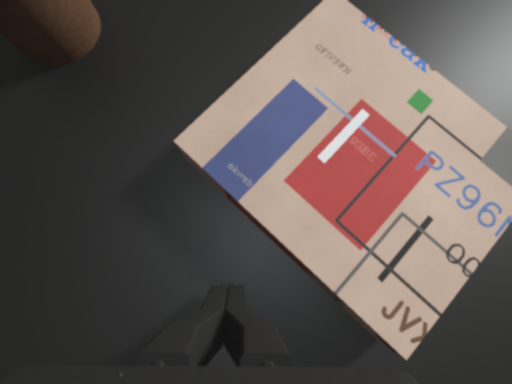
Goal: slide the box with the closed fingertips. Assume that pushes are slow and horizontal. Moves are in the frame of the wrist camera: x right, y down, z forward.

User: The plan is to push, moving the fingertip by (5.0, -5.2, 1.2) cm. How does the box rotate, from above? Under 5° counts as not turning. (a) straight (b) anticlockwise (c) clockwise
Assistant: a

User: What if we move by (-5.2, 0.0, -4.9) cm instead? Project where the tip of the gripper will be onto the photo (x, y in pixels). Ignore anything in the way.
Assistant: (82, 345)
